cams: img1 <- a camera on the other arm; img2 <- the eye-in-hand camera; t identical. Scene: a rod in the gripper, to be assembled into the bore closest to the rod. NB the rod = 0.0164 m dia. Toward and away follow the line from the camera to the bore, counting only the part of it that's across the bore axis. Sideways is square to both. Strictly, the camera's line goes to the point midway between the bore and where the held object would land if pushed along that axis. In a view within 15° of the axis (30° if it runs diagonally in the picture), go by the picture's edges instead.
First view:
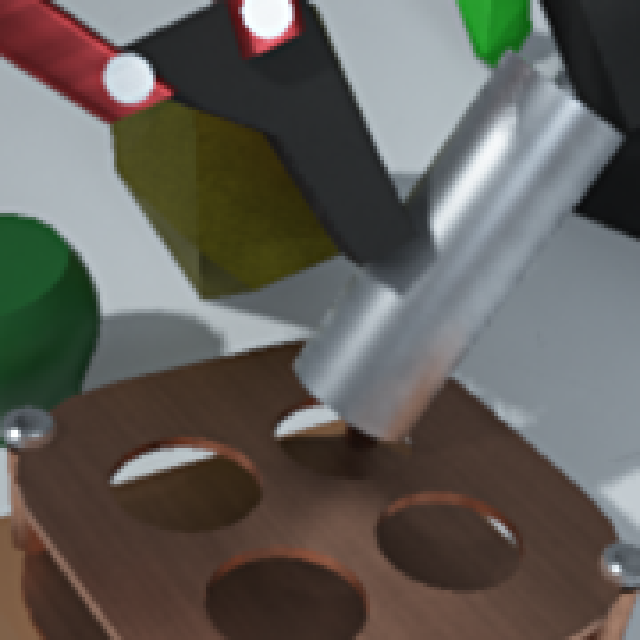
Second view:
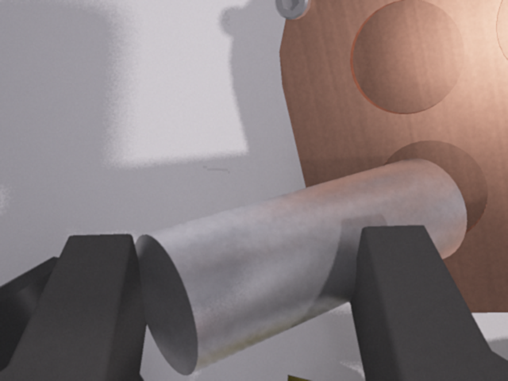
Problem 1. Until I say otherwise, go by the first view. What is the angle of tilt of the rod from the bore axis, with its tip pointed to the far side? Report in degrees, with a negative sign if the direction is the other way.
-16
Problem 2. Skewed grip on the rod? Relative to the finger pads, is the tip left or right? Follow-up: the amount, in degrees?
57 degrees left
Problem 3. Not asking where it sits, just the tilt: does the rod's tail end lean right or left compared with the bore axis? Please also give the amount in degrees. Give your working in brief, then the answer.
Tip at (350, 399)
30 mm back along its center line: (493, 196)
If it were straight, that would be at (382, 172)
The difference has a component of 116.8 px right
At about 8.94 px/mm, that's 116.8 / 8.94 = 13.1 mm
Its tail end leans asin(13.1 / 30) = 26° that way, so its tip points left
Final answer: 26 degrees right
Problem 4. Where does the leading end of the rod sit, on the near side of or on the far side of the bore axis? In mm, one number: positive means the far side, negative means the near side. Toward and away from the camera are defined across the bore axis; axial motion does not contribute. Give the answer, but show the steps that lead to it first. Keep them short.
The first view: tip at (350, 399), bore at (345, 435)
The second view: tip at (420, 209), bore at (429, 192)
Let g be the gap along the axis, d the offset away from the first view's camera, and s the offset to the right in the first view
s ≈ 0.0 mm
In the first view it looks 4.5 mm out along the axis: 0.81 g + 0.59 d = 4.5
In the second view it looks 3.0 mm out along the axis: 0.3 g + 0.95 d - 0.04 s = 3.0
Solving: g = 4.2 mm, d = 1.8 mm
Final answer: 1.8
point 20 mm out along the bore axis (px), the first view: (365, 295)
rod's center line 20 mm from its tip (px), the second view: (323, 245)
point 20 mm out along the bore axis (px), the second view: (407, 234)
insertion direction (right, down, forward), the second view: [0.43, -0.27, 0.86]
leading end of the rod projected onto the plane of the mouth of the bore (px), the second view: (424, 202)
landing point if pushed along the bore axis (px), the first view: (346, 427)
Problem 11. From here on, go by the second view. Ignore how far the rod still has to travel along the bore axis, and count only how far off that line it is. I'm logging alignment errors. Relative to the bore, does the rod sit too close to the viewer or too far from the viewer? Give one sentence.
It sits too far from the viewer.
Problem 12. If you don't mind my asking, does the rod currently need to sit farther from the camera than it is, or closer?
closer
